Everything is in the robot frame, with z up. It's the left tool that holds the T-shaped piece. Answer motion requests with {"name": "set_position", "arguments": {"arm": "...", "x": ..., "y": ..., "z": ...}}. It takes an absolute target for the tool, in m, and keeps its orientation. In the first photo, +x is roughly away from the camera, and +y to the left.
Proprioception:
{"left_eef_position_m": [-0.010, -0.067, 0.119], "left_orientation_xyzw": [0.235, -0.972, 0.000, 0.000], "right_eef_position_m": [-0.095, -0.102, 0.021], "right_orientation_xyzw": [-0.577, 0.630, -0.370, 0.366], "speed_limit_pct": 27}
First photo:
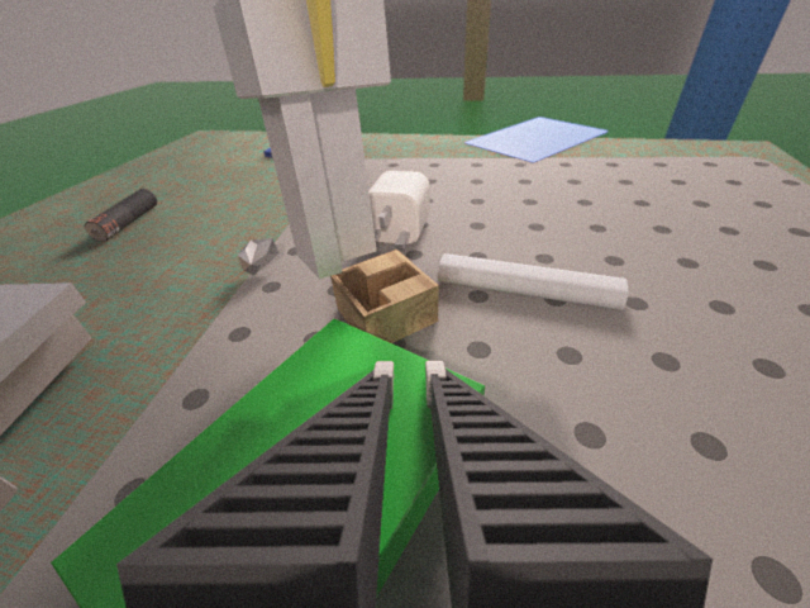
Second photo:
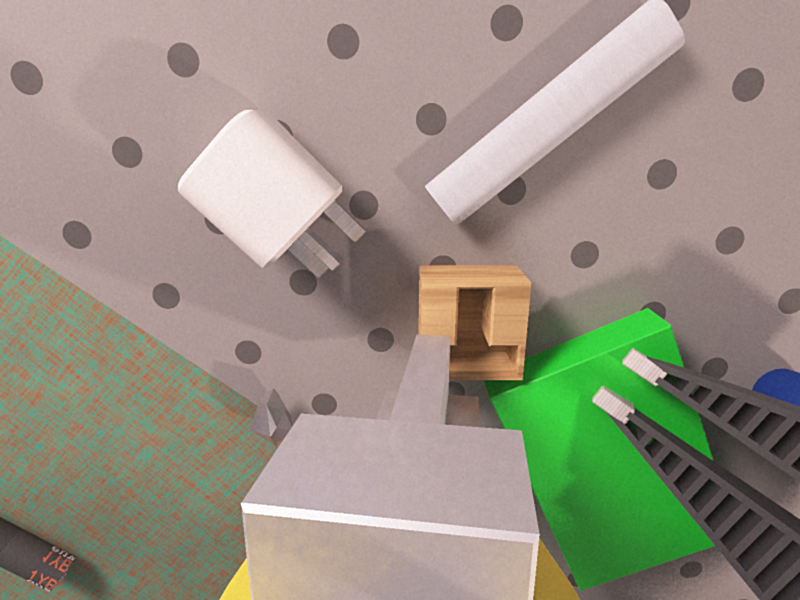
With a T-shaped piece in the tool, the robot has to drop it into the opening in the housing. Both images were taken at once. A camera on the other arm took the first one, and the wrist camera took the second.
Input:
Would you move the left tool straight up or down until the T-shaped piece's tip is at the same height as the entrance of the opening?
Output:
{"name": "set_position", "arguments": {"arm": "left", "x": -0.010, "y": -0.067, "z": 0.108}}
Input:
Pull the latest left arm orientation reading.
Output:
[0.235, -0.972, 0.000, 0.000]
